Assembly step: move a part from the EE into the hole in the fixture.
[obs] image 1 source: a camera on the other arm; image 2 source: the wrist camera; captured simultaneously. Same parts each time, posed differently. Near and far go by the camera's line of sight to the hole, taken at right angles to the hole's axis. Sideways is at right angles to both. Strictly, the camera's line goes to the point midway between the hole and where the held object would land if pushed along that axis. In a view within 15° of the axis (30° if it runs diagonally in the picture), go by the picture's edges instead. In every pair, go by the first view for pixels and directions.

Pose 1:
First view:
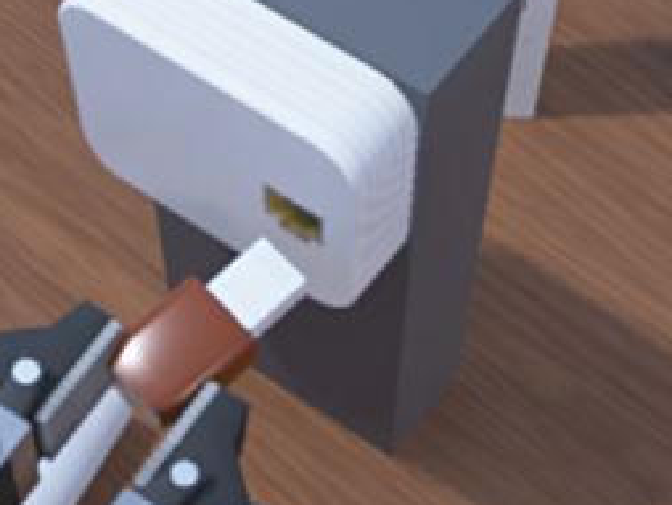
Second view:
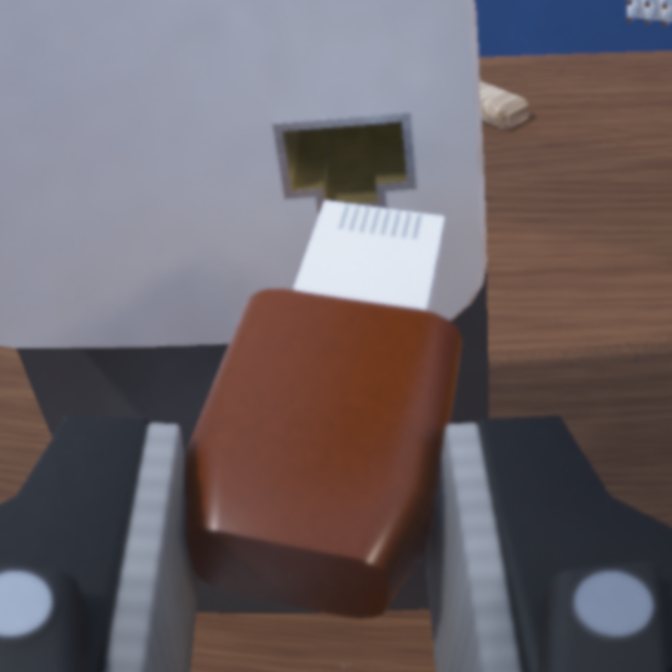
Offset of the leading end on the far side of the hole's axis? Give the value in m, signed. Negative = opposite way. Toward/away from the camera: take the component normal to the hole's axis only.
0.0029
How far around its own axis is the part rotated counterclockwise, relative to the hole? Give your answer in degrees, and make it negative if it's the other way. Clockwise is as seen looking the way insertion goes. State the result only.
-7
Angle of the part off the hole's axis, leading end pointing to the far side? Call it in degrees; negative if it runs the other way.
-11
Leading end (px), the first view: [284, 265]
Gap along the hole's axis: 0.0076 m

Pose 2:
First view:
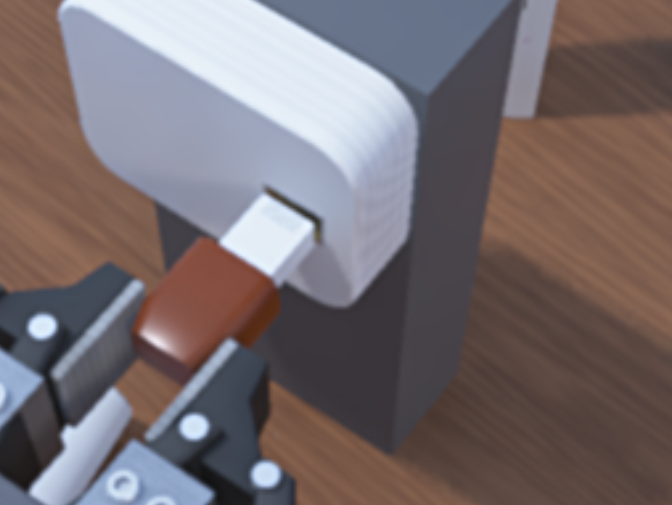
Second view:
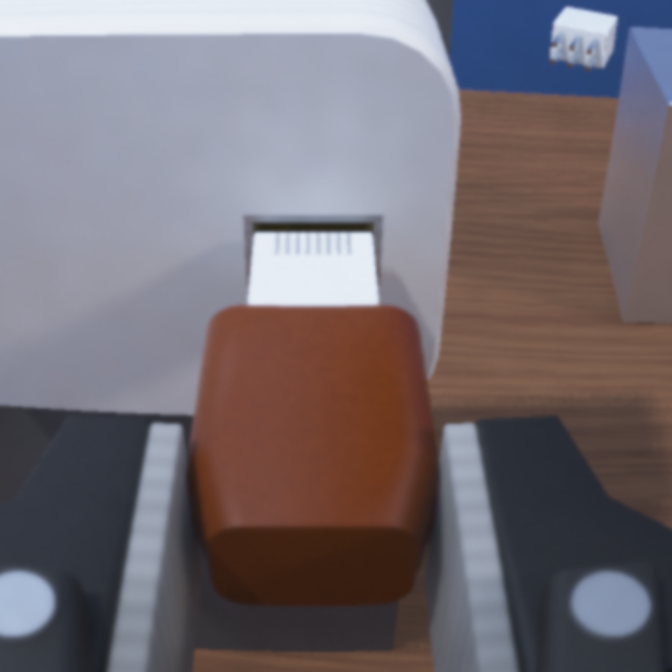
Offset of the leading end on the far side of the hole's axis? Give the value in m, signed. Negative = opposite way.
0.0000
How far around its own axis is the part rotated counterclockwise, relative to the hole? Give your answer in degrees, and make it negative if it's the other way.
0
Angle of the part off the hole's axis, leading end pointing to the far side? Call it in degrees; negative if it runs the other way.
0
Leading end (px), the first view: [289, 219]
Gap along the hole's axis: 0.0013 m
